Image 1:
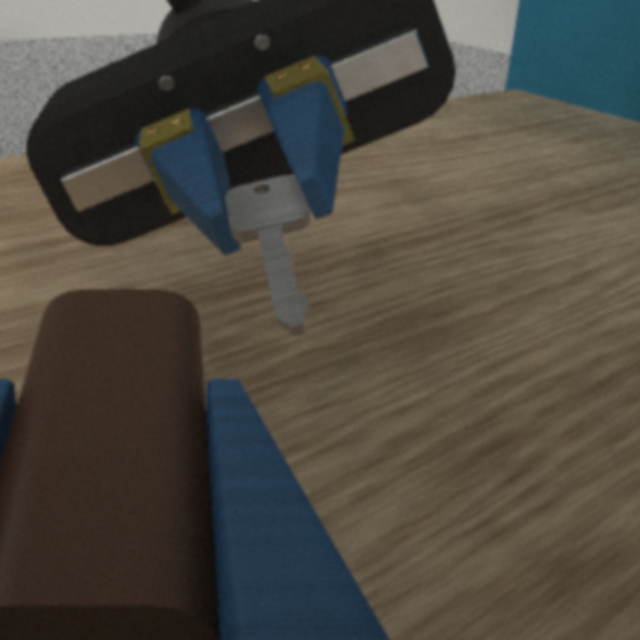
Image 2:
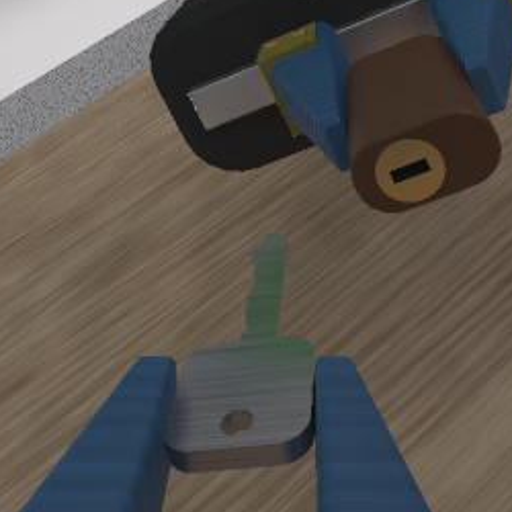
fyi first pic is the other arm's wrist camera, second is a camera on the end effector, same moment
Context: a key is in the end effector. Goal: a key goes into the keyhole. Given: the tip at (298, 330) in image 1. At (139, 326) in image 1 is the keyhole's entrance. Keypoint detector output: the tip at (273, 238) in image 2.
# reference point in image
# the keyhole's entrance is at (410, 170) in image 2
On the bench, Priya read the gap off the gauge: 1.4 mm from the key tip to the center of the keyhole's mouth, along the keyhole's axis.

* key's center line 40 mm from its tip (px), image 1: (265, 202)
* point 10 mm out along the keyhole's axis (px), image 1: (141, 287)
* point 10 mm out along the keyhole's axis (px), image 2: (416, 199)
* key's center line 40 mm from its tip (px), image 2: (243, 410)
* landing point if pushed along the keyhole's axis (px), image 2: (274, 233)
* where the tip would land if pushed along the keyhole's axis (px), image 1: (300, 336)

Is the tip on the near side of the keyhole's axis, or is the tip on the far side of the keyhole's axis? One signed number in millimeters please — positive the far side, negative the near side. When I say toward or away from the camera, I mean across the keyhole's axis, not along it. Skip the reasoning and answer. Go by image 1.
5.2

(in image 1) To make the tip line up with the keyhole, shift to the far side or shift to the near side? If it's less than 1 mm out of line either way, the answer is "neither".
near side

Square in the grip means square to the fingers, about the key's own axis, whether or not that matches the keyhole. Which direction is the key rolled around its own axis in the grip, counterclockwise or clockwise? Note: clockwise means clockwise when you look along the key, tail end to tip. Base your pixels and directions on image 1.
counterclockwise

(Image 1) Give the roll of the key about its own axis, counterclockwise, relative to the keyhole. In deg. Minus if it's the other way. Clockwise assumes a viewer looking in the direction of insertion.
-15

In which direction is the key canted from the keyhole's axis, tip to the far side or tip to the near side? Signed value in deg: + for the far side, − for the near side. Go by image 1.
2

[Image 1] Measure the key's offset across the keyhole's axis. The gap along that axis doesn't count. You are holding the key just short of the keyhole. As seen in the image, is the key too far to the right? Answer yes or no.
Yes

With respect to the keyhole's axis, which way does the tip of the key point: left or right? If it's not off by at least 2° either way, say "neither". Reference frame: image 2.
neither

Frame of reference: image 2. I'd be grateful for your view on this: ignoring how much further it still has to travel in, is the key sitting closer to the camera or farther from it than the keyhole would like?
farther
